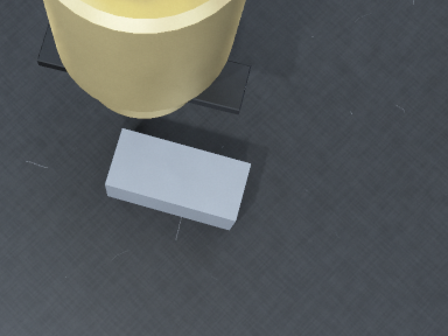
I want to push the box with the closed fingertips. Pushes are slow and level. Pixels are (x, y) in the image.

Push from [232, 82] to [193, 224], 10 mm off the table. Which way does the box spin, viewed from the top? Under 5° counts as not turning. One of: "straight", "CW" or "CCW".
CW
